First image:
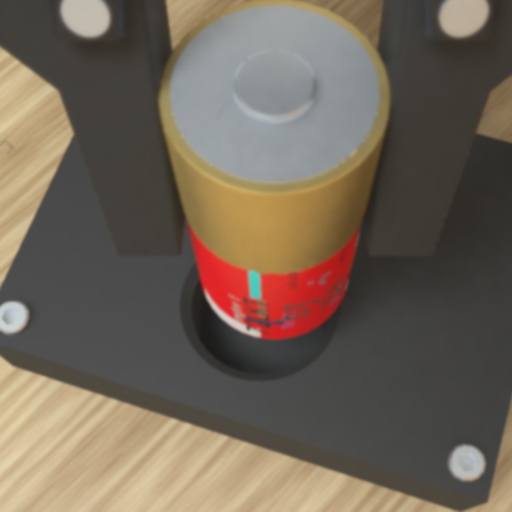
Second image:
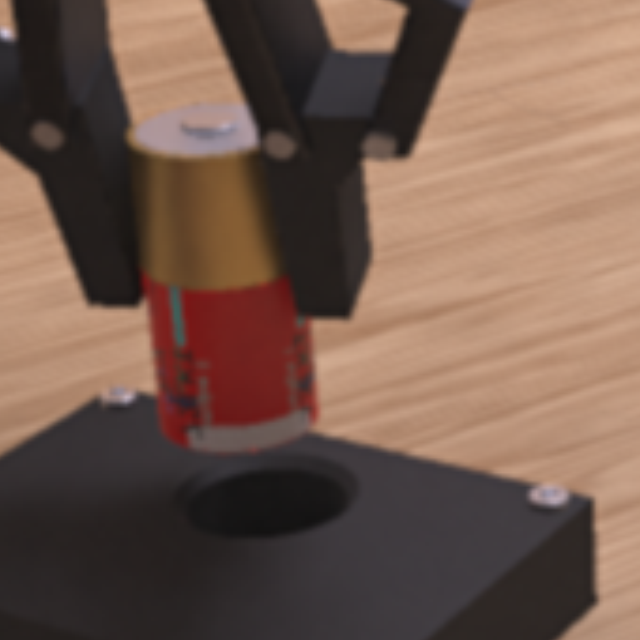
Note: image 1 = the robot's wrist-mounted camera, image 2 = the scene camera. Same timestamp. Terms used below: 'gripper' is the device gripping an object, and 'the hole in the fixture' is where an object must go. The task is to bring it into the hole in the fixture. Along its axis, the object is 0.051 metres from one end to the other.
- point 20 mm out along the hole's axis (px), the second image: [255, 385]

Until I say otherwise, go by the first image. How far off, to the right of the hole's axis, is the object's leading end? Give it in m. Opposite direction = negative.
0.003
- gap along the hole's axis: 0.014 m
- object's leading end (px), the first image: [274, 269]
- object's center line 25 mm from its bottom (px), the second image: [226, 277]
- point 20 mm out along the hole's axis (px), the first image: [257, 261]
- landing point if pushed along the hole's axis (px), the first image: [274, 298]
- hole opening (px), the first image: [260, 303]
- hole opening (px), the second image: [266, 494]
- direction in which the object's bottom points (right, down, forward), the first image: [0.00, 0.31, 0.95]
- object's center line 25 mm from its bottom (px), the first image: [274, 200]
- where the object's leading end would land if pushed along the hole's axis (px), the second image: [248, 496]

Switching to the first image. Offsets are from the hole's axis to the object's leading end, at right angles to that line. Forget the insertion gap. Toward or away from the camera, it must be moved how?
Toward the camera

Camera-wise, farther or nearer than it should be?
Farther
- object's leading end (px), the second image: [240, 419]
